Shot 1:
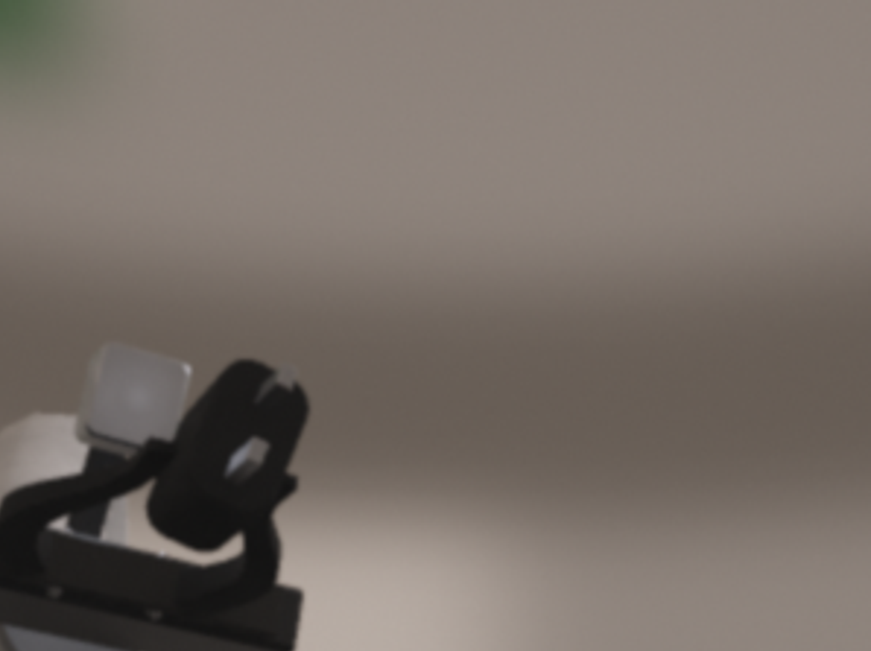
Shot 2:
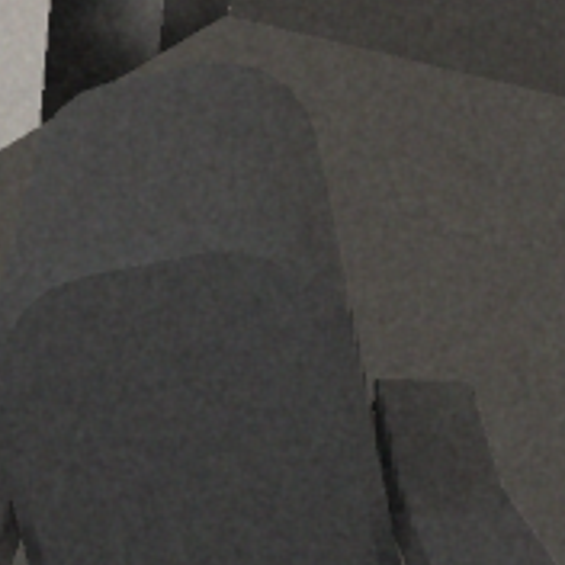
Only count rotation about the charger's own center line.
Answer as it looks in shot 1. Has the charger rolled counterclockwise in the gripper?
no

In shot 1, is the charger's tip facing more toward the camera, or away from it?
toward

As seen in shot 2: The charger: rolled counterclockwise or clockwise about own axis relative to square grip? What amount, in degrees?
12 degrees counterclockwise

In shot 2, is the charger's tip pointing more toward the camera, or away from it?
away

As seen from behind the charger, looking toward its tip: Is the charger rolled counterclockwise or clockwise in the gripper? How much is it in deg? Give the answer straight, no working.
12 degrees counterclockwise
